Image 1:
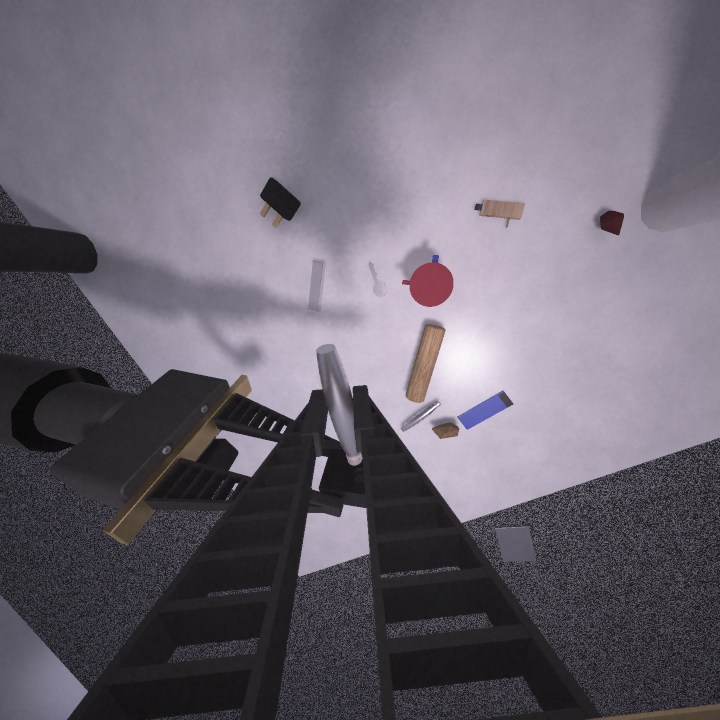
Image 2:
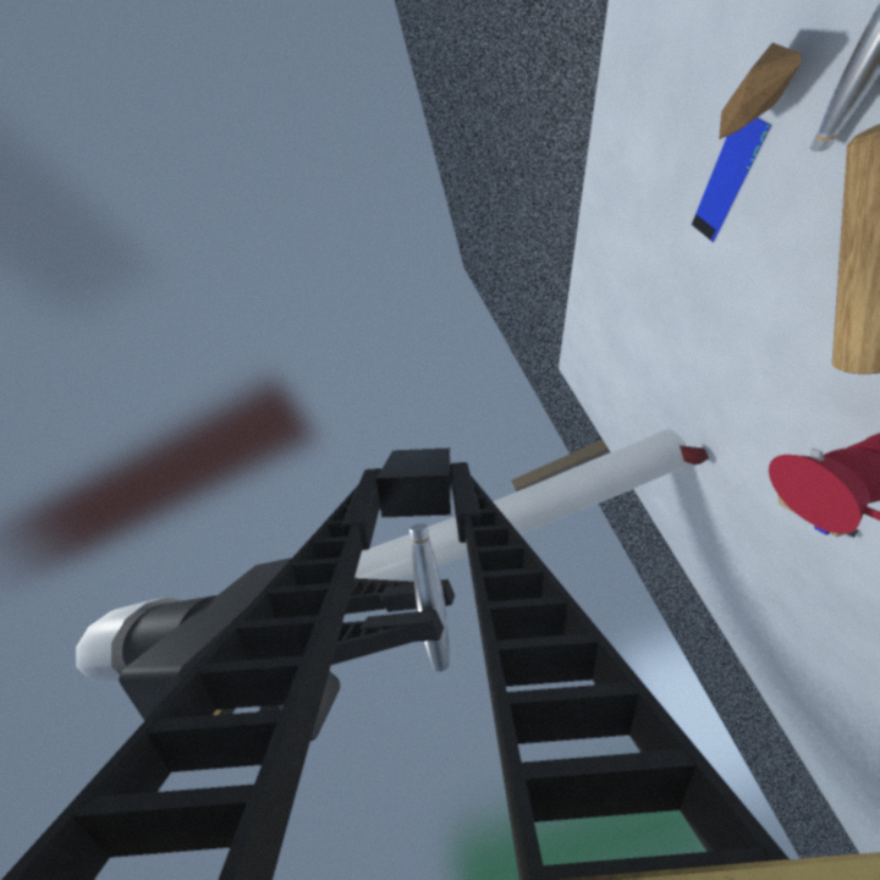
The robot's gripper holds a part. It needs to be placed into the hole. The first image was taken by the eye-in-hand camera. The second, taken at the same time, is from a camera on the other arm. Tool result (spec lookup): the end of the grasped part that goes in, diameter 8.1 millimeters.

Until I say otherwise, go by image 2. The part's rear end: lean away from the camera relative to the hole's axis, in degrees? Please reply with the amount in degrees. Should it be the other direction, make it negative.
-7
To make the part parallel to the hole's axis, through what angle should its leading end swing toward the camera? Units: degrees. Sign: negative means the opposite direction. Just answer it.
7
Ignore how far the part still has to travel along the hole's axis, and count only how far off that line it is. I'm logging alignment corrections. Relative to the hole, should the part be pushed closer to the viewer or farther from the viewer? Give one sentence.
It should be pushed farther from the viewer.
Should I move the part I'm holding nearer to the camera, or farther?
I should move it farther.
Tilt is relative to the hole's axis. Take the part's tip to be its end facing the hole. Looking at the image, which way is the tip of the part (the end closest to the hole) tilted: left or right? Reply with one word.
left
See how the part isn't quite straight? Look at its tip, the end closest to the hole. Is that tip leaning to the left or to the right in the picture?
Left
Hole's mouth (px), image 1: [360, 475]
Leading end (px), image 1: [355, 459]
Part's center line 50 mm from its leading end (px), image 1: [335, 387]
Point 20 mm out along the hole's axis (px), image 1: [357, 455]
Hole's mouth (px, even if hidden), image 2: [416, 491]
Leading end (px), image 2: [418, 527]
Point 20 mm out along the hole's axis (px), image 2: [420, 531]
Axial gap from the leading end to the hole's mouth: 17 mm
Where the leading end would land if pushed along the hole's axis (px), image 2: [415, 492]
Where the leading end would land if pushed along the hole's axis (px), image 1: [357, 475]
